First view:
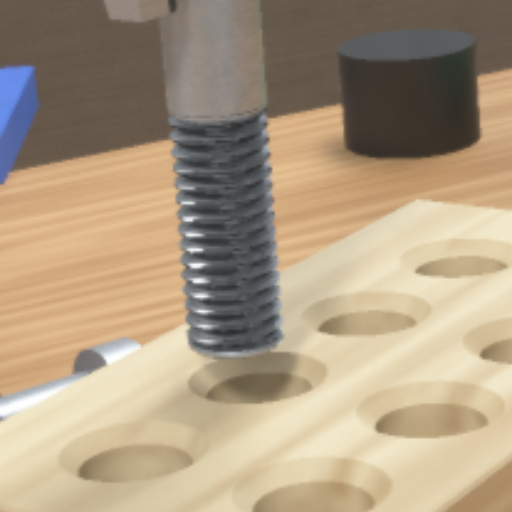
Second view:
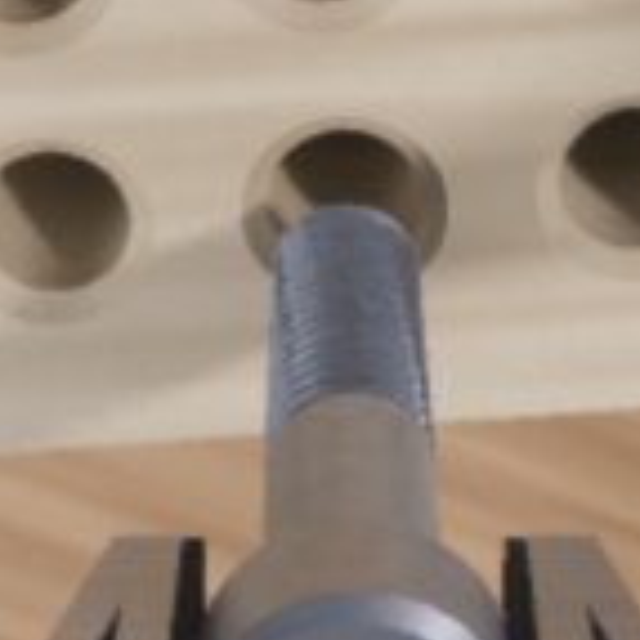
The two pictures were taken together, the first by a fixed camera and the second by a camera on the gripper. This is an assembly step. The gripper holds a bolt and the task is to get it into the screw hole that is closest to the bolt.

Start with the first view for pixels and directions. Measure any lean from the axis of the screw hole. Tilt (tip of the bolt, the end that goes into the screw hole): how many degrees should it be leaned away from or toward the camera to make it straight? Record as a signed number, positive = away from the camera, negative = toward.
-1.6°
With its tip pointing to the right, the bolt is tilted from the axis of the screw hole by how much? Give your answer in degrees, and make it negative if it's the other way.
-0.6
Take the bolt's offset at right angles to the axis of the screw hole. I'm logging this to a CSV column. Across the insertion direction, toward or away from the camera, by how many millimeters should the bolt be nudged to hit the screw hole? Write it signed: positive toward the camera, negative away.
2
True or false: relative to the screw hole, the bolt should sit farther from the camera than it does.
False
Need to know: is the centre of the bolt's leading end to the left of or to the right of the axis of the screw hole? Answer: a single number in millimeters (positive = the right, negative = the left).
-2
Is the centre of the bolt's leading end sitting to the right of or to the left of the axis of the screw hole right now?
Left
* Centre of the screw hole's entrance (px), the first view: (258, 377)
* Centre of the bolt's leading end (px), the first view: (236, 342)
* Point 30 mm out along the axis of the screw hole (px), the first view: (236, 138)
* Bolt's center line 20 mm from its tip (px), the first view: (223, 186)
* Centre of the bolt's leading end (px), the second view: (345, 268)
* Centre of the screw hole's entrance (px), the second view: (344, 211)
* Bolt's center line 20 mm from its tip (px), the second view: (348, 395)
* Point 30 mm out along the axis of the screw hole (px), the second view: (342, 410)
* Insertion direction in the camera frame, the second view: [0.00, -0.31, 0.95]
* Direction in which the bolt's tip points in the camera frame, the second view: [-0.01, -0.28, 0.96]
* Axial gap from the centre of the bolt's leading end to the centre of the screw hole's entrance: 4 mm
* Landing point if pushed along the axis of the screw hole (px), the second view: (345, 244)
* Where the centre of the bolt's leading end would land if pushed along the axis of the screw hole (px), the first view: (238, 372)
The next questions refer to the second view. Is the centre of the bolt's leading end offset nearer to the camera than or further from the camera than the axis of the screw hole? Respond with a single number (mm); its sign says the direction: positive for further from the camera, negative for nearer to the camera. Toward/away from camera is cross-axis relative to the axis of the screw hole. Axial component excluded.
+3
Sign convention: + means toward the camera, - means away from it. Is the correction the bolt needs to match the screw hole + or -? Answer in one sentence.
The correction is +.
